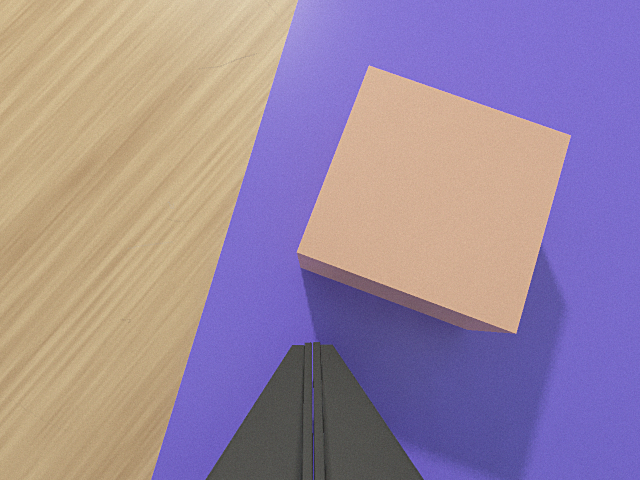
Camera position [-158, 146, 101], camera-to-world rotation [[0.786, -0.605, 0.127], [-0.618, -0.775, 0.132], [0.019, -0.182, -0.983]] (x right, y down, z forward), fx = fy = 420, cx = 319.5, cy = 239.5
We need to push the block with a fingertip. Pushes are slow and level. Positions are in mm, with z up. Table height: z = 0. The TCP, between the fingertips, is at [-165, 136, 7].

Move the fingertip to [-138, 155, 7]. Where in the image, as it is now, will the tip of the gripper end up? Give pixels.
[356, 230]

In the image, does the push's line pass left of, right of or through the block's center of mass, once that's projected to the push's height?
Left of it

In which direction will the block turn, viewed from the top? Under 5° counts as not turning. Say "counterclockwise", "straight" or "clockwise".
clockwise
